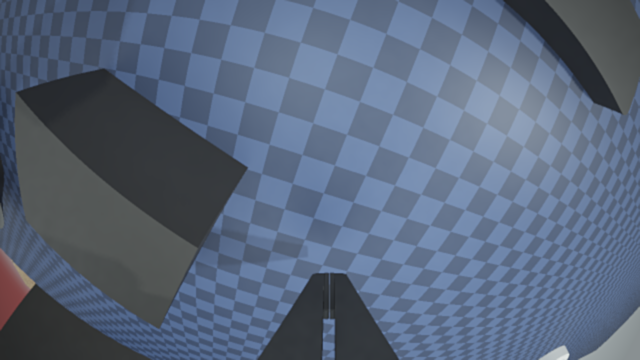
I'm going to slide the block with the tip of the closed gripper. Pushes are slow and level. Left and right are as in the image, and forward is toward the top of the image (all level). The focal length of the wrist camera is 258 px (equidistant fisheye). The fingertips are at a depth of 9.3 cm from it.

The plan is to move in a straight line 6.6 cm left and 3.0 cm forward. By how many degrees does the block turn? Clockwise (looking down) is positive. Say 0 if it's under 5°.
0
